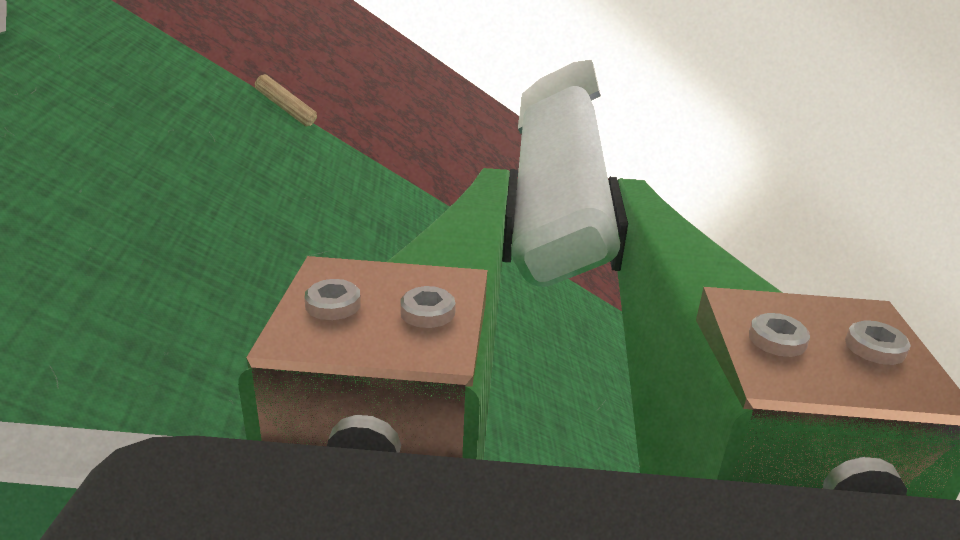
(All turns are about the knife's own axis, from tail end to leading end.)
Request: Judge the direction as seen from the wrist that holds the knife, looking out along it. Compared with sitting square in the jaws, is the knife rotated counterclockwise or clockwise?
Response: Counterclockwise
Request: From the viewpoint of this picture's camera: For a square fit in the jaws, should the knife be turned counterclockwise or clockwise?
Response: Clockwise
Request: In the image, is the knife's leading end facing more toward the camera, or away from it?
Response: Away
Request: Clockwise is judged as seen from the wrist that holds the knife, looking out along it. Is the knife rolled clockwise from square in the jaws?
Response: No
